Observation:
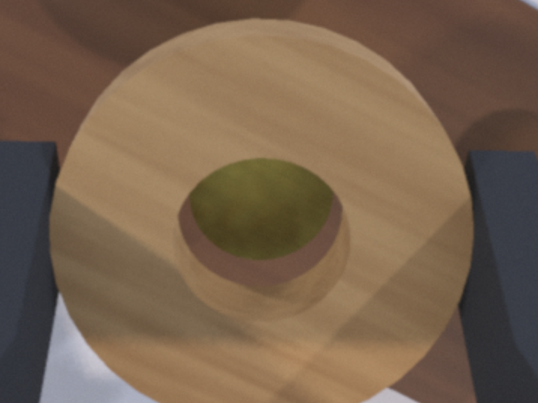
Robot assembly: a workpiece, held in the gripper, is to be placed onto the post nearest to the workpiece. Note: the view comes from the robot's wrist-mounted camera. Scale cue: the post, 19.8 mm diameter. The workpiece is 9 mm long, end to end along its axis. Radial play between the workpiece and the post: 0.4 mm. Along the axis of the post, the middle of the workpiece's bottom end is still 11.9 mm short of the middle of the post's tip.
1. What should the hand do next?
Move the workpiece 3.0 mm farther from the camera. Then guide it straight on.
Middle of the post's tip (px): [261, 194]
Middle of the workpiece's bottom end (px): [260, 211]
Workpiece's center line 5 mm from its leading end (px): [261, 227]
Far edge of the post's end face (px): [269, 259]
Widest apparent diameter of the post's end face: 144 px
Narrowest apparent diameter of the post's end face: 133 px
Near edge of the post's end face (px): [253, 126]
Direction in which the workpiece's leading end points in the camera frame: [-0.01, -0.24, 0.97]
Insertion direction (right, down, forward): [-0.04, -0.26, 0.96]
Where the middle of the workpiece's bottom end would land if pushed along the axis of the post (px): [255, 174]
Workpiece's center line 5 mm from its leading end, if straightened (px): [262, 228]
